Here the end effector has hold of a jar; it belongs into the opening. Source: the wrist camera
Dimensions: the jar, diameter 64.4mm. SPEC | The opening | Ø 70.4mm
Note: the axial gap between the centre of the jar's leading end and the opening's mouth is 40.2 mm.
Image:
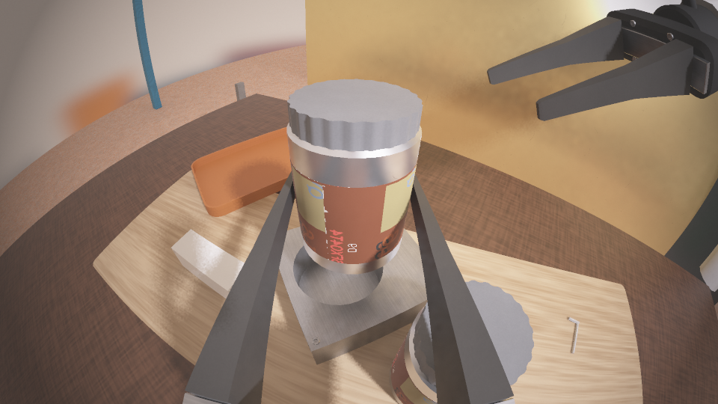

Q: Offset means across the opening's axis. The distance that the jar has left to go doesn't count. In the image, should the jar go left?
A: Yes

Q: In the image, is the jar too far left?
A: No

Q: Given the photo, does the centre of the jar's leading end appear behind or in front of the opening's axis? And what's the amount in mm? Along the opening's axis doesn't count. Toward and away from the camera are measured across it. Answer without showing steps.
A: in front, 4.9 mm

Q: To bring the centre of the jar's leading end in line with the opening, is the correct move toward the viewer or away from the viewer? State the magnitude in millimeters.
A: away, 4.9 mm

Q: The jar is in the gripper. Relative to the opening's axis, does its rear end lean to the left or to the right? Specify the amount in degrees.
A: 0°
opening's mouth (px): (338, 265)
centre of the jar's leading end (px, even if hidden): (351, 235)
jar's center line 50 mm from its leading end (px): (353, 171)
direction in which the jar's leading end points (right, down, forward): [-0.03, 0.76, 0.65]
